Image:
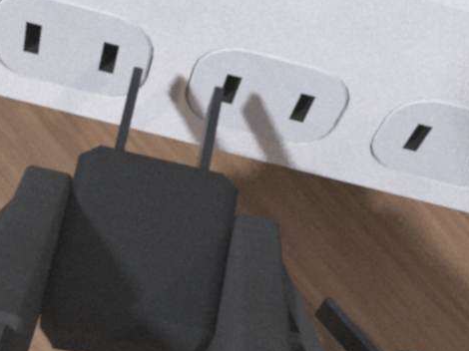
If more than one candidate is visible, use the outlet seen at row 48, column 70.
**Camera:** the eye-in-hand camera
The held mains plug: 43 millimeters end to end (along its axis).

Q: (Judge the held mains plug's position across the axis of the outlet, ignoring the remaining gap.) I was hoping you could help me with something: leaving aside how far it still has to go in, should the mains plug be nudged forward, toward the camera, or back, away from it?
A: back
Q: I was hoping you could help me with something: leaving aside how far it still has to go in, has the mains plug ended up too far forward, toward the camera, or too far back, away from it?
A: forward
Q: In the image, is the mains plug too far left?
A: No
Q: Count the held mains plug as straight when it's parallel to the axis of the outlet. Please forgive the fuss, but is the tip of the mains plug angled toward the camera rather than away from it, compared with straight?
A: Yes
